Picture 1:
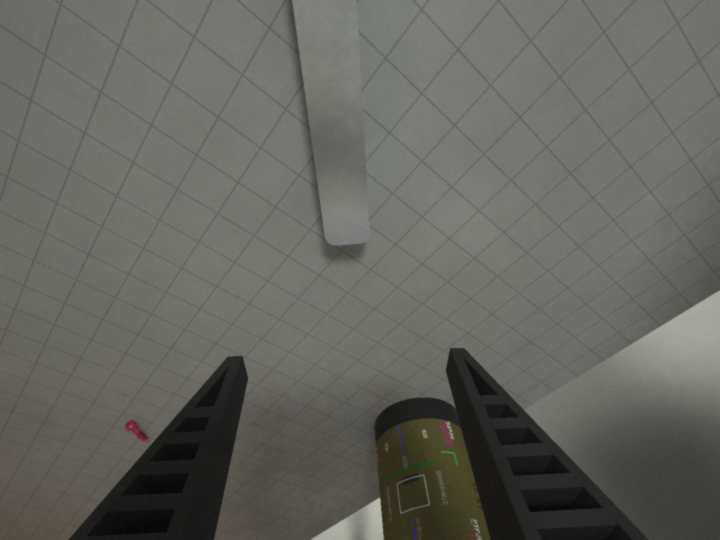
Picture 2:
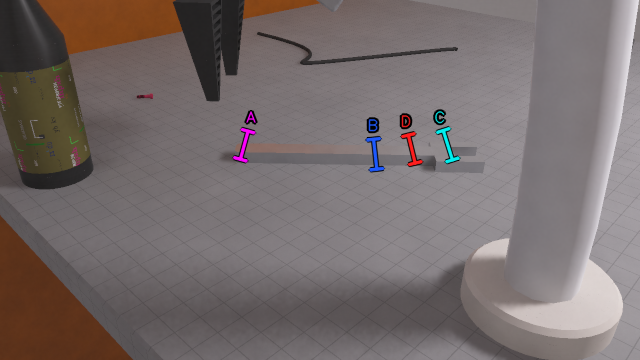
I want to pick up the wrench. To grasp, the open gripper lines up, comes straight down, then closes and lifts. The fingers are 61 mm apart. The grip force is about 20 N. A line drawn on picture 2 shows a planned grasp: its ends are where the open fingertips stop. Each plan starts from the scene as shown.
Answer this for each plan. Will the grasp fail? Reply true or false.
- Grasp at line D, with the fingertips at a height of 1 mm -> true
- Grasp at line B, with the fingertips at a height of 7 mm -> false
